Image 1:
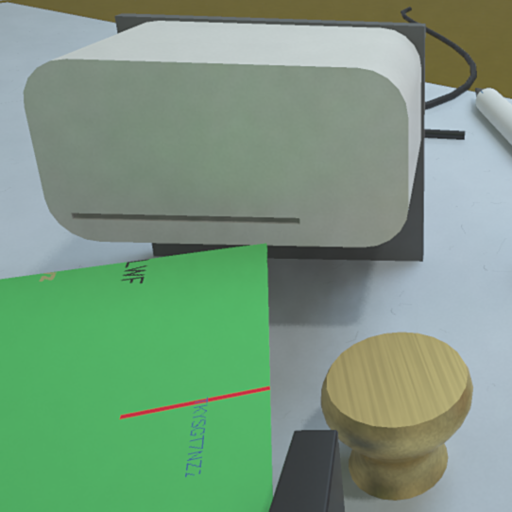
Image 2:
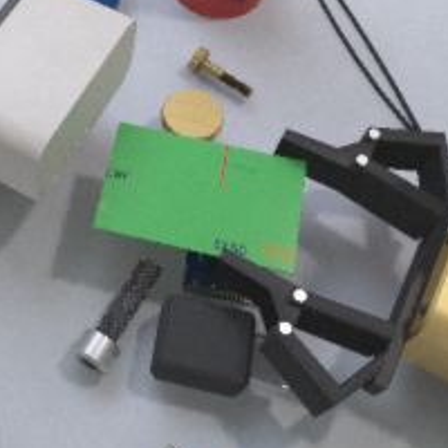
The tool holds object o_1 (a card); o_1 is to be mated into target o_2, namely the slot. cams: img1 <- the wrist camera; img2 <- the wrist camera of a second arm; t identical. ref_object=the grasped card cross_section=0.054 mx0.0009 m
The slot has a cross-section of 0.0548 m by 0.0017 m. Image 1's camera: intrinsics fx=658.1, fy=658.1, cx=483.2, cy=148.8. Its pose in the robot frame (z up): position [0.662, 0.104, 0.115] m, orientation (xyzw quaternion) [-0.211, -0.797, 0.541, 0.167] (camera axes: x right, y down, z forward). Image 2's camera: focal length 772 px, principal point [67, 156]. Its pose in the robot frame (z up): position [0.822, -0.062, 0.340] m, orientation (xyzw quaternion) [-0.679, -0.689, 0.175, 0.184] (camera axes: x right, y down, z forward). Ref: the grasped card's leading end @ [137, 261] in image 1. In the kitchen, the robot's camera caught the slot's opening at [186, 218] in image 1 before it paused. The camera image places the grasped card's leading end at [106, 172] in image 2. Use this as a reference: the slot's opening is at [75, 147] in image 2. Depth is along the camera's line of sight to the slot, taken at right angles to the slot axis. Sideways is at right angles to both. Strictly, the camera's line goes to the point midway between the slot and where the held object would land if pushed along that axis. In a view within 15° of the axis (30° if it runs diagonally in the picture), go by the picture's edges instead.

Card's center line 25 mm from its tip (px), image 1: [115, 328]
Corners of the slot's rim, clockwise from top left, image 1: [73, 213], [297, 218], [297, 224], [75, 219]
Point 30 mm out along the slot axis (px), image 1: [127, 286]
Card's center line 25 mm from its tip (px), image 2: [161, 185]
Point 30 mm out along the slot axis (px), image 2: [134, 177]
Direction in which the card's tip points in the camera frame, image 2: [-0.97, -0.22, 0.11]
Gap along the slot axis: 18.2 mm
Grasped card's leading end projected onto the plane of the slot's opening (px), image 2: [71, 154]
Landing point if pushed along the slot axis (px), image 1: [172, 223]

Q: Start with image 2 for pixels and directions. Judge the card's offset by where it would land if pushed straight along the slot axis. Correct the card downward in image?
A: No

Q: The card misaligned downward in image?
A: Yes

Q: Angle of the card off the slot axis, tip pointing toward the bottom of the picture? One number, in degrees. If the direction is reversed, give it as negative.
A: 15

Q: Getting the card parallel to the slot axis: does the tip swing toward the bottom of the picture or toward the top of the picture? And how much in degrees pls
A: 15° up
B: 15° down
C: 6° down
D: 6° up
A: A

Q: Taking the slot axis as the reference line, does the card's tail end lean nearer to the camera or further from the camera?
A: Further

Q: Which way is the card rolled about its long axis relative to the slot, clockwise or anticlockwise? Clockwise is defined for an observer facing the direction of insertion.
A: Anticlockwise
